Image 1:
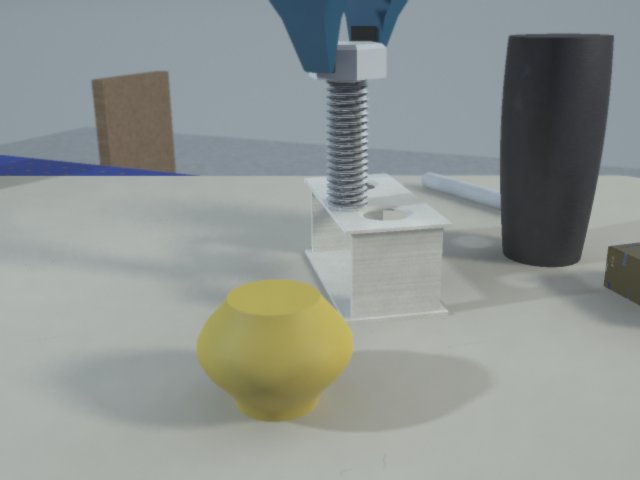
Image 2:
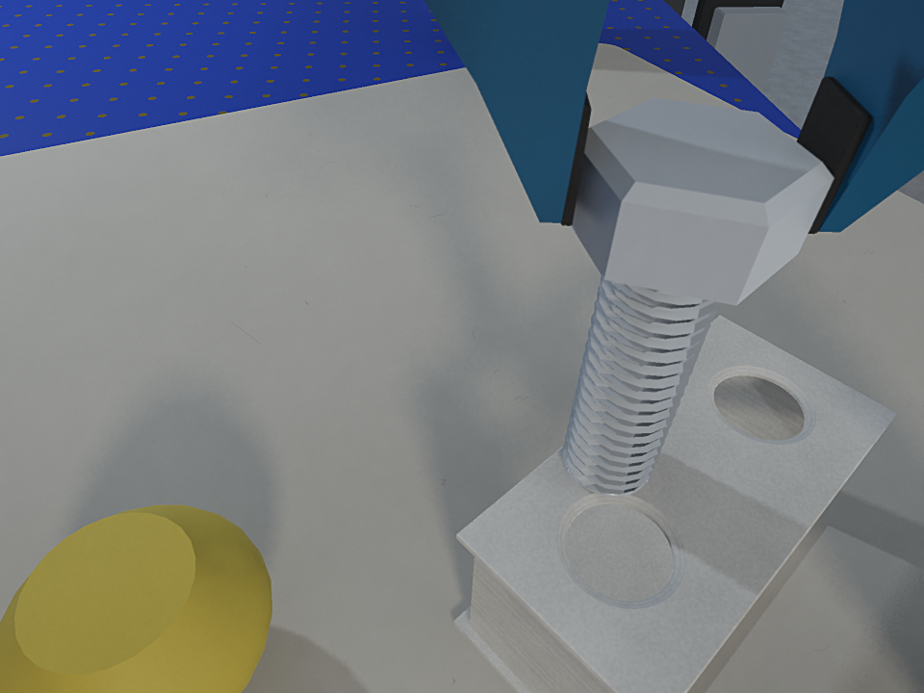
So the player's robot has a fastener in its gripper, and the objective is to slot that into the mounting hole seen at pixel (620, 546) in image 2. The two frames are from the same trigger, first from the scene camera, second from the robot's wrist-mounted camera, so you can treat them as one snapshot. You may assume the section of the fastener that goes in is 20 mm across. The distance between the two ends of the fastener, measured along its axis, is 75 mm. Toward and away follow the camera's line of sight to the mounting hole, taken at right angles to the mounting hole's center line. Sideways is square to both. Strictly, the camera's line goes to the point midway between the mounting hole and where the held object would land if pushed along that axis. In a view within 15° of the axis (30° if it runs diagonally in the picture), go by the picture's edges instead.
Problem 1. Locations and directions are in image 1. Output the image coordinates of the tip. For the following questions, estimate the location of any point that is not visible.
(346, 206)

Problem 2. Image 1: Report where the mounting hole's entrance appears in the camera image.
(385, 212)

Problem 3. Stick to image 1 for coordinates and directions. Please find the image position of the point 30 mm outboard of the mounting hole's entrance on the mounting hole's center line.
(386, 148)

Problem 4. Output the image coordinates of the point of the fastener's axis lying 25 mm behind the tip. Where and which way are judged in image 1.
(346, 154)

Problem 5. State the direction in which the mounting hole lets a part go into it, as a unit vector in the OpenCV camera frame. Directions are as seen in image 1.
[0.01, 0.95, 0.30]

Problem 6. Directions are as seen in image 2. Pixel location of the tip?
(606, 460)

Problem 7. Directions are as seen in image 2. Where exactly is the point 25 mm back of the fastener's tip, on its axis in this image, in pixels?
(629, 384)

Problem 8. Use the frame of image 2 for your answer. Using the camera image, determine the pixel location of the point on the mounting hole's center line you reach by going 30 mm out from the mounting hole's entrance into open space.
(655, 456)

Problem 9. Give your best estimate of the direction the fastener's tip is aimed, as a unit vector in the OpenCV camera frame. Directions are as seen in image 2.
[-0.02, 0.72, 0.70]

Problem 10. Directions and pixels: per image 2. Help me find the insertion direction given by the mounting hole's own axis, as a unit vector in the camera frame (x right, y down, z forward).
[-0.02, 0.72, 0.70]

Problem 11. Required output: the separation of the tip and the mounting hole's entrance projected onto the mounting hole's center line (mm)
0

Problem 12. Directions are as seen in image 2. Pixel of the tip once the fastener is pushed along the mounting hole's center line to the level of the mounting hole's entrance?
(606, 460)

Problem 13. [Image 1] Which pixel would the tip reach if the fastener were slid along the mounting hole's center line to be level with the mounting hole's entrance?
(346, 206)

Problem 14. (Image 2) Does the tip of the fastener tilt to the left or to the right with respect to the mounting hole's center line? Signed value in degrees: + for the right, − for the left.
0

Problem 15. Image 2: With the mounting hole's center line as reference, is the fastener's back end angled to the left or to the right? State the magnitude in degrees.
0°

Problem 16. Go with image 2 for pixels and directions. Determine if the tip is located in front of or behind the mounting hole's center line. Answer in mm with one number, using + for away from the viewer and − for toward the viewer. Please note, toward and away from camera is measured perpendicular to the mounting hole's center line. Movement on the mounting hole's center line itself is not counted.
19

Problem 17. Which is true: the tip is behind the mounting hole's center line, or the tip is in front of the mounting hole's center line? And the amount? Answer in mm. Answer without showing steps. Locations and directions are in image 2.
19 mm behind
